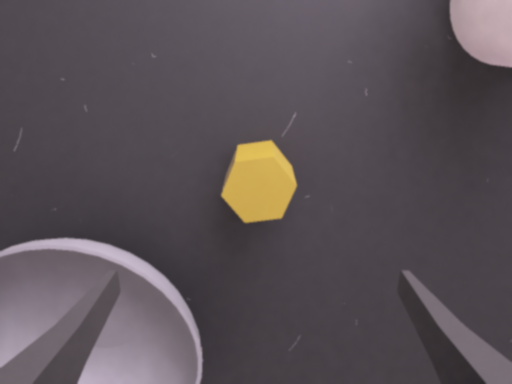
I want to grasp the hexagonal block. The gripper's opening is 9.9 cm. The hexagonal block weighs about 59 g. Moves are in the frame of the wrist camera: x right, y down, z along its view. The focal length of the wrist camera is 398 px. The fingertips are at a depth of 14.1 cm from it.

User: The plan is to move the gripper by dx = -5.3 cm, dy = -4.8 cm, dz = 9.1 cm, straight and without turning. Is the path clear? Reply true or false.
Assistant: true
